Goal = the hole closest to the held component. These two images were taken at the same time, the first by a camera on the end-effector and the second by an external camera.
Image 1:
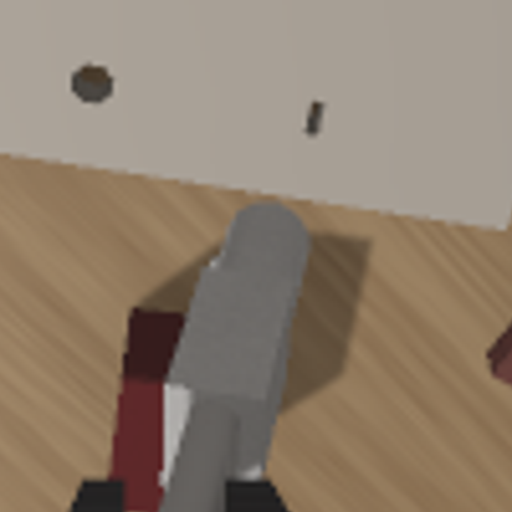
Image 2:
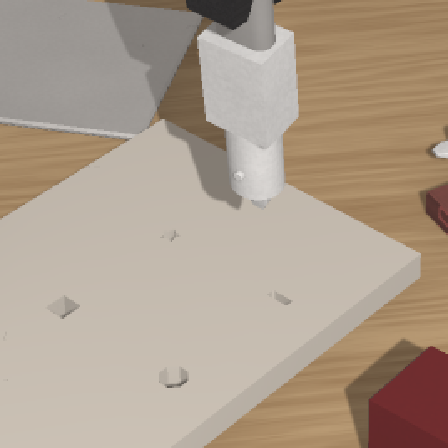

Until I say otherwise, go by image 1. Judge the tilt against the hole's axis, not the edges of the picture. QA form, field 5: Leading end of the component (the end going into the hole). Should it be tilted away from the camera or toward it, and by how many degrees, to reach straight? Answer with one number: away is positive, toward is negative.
3°

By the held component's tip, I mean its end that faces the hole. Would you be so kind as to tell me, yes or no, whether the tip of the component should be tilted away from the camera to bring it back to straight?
Yes

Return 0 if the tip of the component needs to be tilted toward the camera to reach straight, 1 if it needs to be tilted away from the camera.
1

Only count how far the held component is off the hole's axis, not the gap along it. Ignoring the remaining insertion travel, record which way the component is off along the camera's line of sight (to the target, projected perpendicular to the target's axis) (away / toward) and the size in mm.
Toward, 1.0 mm

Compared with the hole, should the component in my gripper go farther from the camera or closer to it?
It should go farther from the camera.

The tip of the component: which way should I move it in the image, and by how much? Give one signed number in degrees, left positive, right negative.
9°

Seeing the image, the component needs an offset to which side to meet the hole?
The right

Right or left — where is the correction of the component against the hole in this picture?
Right
